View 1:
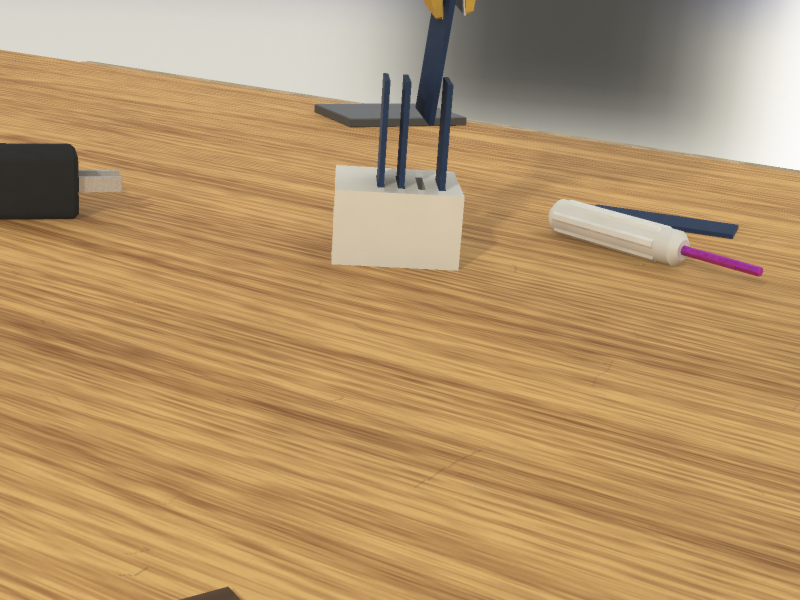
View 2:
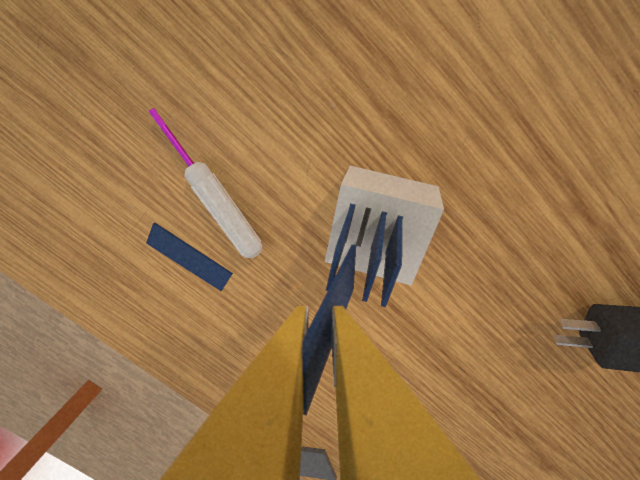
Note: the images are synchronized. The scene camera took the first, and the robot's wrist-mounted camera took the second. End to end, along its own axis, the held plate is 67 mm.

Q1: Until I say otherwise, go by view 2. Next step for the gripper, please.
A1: Swing the held plate's rear end 5° right and 7° to the far side, pivoting on its tip. Twist it 11° clockwise, as seen from its rear end. Move the held plate 0.0068 m to the near side. Then push it straight in.
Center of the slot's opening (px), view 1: x=420, y=183
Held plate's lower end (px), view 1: x=424, y=116
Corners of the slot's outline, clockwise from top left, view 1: x=415, y=177, x=422, y=177, x=425, y=190, x=418, y=189
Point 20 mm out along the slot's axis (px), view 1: x=424, y=132
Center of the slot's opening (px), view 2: x=363, y=227
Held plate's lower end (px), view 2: x=352, y=267
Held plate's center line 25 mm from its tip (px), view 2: x=339, y=297
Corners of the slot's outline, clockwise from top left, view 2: x=365, y=207, x=371, y=208, x=360, y=247, x=355, y=245
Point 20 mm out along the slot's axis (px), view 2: x=358, y=249
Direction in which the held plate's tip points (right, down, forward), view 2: [0.29, -0.37, 0.88]
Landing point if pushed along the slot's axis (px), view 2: x=359, y=239
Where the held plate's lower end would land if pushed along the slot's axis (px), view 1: x=419, y=179
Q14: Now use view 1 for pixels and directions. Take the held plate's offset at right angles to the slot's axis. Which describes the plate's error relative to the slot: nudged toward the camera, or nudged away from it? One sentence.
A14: It's nudged away from the camera.
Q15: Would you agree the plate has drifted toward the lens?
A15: No
